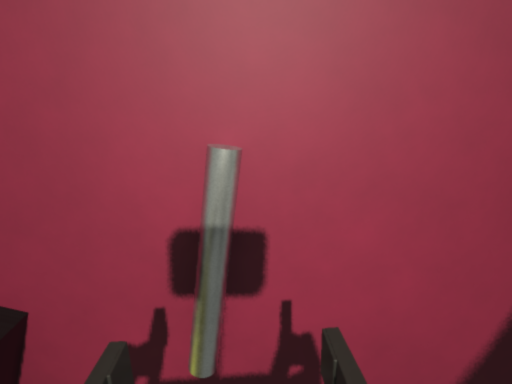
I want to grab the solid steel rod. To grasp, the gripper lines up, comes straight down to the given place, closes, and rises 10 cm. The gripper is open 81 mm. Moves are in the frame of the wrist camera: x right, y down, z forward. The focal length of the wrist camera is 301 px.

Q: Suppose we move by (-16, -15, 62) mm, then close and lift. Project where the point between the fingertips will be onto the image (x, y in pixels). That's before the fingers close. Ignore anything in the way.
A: (211, 279)

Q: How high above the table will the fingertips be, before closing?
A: 21 mm

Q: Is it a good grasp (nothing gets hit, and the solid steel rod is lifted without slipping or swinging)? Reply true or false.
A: false

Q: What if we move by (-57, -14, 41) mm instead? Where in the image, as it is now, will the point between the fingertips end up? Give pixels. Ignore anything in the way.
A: (133, 291)

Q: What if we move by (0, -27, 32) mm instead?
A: (233, 272)
